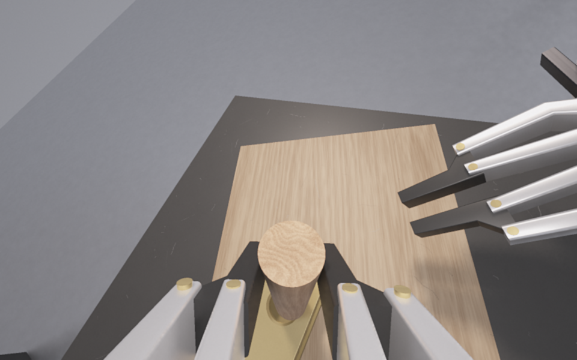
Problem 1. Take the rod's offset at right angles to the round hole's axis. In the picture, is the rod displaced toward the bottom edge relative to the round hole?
No
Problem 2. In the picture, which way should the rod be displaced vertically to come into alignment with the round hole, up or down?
Down
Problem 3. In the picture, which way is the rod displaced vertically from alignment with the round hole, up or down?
Up
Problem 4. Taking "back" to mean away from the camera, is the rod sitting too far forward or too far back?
too far forward
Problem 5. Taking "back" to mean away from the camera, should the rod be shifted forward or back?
back
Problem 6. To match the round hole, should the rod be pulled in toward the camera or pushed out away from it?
Pushed out
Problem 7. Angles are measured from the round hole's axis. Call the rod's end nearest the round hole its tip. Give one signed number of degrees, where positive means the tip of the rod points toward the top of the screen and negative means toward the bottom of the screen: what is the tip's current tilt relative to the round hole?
-8
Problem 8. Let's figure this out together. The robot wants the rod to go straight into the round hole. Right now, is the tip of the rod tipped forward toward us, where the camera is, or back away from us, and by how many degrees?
Back away from us, 14 degrees.
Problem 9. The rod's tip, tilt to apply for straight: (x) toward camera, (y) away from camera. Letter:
x
